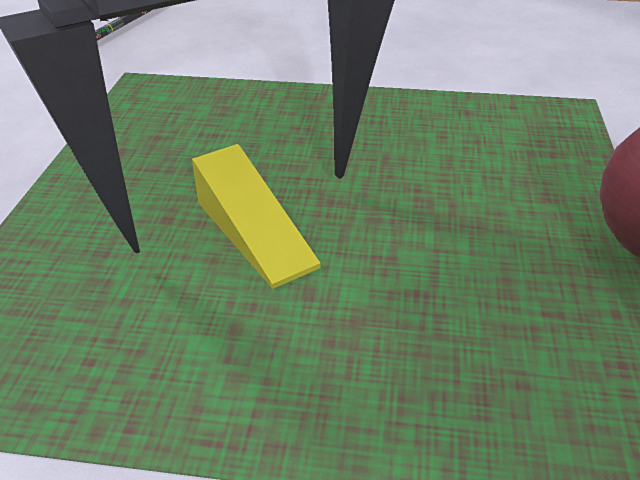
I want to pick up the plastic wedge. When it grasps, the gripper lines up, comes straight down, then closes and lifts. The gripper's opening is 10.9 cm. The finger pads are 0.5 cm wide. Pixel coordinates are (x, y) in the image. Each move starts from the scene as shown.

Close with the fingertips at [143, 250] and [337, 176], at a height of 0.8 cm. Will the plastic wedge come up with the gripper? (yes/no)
yes

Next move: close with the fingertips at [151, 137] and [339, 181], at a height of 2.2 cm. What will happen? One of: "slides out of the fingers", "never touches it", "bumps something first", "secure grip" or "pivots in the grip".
slides out of the fingers

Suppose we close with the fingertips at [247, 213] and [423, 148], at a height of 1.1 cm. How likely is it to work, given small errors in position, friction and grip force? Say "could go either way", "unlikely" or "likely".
unlikely

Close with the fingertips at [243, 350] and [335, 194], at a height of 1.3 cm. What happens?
The fingers miss it, and close on air.

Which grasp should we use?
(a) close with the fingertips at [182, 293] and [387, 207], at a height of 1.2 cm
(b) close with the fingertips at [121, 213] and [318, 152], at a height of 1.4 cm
(b)

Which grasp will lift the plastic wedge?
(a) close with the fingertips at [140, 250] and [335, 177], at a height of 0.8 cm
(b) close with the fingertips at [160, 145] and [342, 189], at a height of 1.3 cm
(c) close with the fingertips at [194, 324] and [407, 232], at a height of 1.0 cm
(a)
